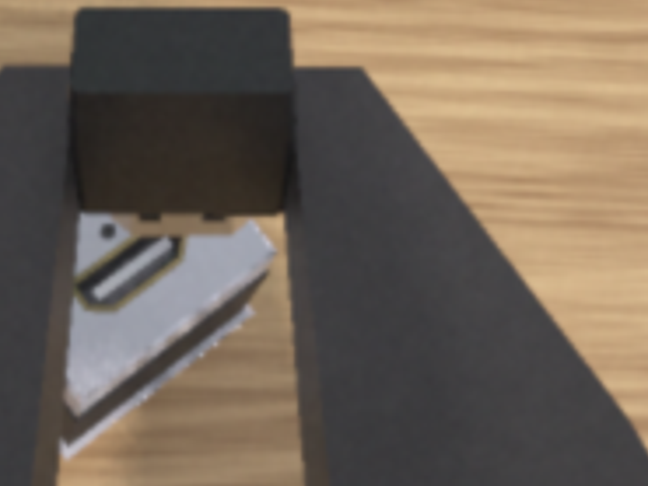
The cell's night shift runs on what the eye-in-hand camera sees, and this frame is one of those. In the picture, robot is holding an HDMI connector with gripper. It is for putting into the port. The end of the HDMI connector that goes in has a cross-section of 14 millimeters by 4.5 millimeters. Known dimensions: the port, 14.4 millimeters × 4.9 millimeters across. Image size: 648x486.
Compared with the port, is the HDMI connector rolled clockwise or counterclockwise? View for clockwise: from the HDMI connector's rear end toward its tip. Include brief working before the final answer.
Across its tip, its midline runs from (111, 215) to (252, 215)
Matched to the port, that would run from (125, 256) to (236, 175)
So it's rolled about 38° clockwise
Answer: clockwise
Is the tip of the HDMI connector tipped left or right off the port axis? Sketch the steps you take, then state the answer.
Tip at (181, 215)
30 mm back along its center line: (182, 64)
If it were straight, that would be at (221, 116)
The difference has a component of 38.2 px left
At about 12.2 px/mm, that's 38.2 / 12.2 = 3.1 mm
Its rear end leans asin(3.1 / 30) = 6° that way, so its tip points right
Answer: right
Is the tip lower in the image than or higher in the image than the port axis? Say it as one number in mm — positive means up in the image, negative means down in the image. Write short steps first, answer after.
Tip at (181, 215), port at (133, 266)
Gap along the axis ≈ 35.2 mm
Pushed straight in, it lands at (150, 292)
Its miss has a component of 25.5 px down in the image
Scale that way ≈ 8.25 px/mm
Offset = 25.5 / 8.25 = 3.1 mm
Answer: -3.1
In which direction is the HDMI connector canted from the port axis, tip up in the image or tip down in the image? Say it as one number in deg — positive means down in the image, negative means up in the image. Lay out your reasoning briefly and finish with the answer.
Tip at (181, 215)
30 mm back along its center line: (182, 64)
If it were straight, that would be at (221, 116)
The difference has a component of 53.6 px up in the image
At about 11.59 px/mm, that's 53.6 / 11.59 = 4.6 mm
Its rear end leans asin(4.6 / 30) = 9° that way, so its tip points down in the image
Answer: 9
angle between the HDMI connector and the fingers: 69°
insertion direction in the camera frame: [-0.11, 0.45, 0.89]
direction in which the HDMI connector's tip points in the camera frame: [-0.01, 0.58, 0.81]
